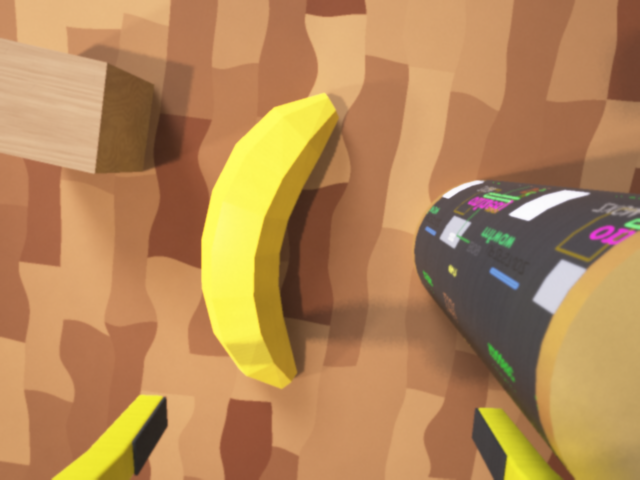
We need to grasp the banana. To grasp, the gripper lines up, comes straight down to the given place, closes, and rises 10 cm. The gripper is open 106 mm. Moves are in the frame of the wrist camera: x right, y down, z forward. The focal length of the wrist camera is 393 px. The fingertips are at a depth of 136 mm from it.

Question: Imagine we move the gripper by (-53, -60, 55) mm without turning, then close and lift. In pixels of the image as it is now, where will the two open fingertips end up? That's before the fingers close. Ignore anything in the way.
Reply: (103, 239) and (320, 246)

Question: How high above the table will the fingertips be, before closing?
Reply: 3 mm

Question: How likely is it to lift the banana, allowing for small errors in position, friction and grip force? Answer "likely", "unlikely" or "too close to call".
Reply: likely

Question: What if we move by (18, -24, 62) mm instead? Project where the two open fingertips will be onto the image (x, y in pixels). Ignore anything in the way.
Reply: (249, 310) and (459, 317)

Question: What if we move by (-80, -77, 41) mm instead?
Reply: (25, 200) and (259, 207)

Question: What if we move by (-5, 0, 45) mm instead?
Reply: (195, 368) and (425, 377)

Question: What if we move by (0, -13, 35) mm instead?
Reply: (198, 346) and (441, 355)

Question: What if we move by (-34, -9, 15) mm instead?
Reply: (93, 370) and (368, 380)

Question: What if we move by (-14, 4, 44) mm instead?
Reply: (173, 378) and (404, 387)
